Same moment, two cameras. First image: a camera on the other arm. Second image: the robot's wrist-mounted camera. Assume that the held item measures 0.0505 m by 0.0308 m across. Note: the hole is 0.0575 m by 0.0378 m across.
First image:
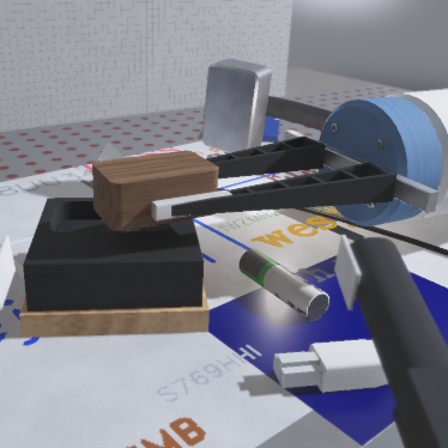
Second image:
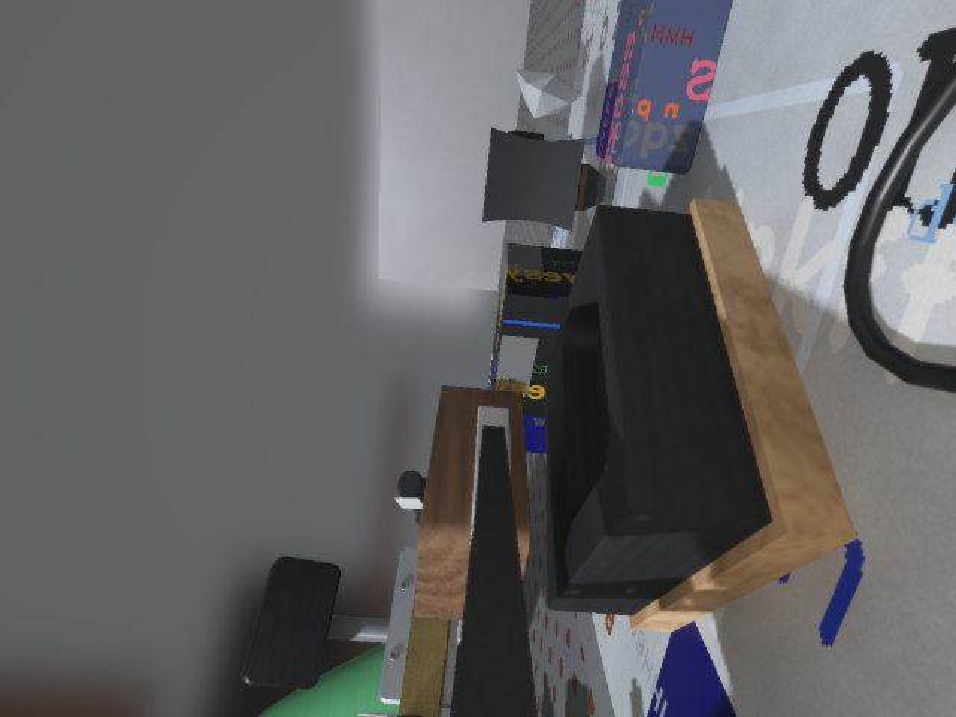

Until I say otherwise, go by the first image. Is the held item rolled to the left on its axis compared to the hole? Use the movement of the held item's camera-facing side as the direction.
No
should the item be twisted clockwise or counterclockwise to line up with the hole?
clockwise
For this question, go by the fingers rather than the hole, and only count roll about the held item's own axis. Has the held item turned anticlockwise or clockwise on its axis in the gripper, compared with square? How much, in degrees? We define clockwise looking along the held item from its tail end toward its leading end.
Anticlockwise, 1 degree
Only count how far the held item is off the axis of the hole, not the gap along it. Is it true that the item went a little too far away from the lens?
No
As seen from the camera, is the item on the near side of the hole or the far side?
near
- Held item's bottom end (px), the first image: (155, 210)
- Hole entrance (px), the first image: (111, 215)
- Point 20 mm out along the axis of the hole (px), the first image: (110, 177)
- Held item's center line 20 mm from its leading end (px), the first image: (155, 168)
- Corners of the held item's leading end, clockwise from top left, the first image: (91, 206), (189, 191), (220, 214), (113, 233)
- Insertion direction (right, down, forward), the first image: [-0.02, 0.94, 0.35]
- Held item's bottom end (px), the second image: (517, 496)
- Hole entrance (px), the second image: (580, 381)
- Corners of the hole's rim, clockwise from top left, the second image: (592, 238), (613, 456), (568, 528), (561, 336)
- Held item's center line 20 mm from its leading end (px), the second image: (435, 490)
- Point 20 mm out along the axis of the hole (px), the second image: (496, 373)
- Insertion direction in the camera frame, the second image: [0.99, 0.09, 0.05]
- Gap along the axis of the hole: 12 mm
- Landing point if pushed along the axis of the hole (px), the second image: (565, 500)
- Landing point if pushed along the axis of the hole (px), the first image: (154, 233)
